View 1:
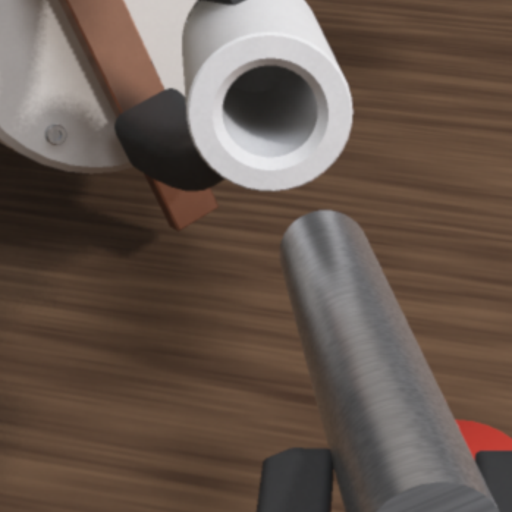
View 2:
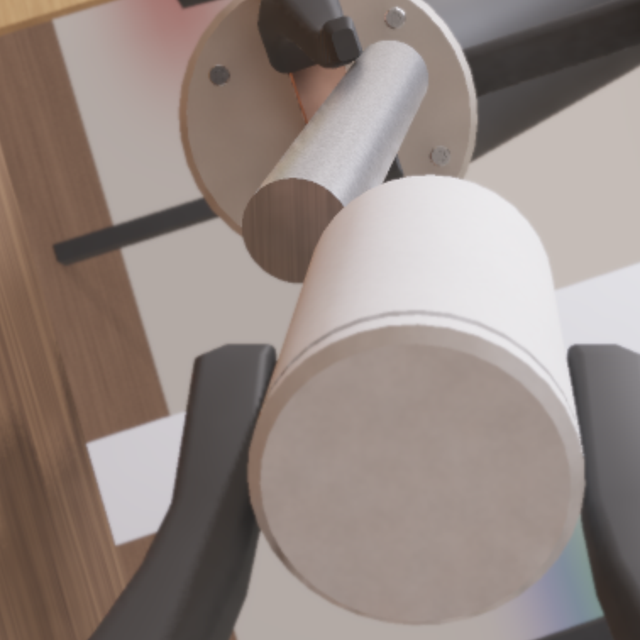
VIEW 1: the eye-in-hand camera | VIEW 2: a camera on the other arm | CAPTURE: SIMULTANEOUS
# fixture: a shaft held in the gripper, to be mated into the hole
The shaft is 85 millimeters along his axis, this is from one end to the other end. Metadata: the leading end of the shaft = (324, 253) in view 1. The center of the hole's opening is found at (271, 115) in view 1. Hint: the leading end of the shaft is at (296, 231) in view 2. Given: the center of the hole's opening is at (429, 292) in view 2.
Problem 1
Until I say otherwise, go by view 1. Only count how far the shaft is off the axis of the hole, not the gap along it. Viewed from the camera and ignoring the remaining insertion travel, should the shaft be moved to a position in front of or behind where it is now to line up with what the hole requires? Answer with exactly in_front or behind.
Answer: in_front
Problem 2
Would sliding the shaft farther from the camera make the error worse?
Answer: Yes
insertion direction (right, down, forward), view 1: [-0.21, -0.48, 0.85]
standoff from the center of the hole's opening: 21 mm
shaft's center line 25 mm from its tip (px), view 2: (332, 173)
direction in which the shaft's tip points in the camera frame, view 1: [-0.21, -0.40, 0.89]
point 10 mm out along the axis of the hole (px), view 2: (431, 262)
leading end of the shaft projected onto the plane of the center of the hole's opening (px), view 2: (274, 288)
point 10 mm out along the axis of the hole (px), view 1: (276, 134)
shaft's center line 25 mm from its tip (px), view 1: (345, 311)
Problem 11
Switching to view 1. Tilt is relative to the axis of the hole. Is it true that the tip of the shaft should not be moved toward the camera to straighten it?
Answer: No
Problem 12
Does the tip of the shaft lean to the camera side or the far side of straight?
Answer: It leans to the far side, by 5°.
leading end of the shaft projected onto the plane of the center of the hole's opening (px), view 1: (309, 204)
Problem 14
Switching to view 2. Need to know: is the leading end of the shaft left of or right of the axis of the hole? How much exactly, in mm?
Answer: 17 mm left
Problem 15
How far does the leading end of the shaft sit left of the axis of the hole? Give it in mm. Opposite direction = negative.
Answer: 17
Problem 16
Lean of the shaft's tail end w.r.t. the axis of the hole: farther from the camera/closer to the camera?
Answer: closer
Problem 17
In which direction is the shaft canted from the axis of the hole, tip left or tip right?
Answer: left
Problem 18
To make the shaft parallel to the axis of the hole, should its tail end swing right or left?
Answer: left
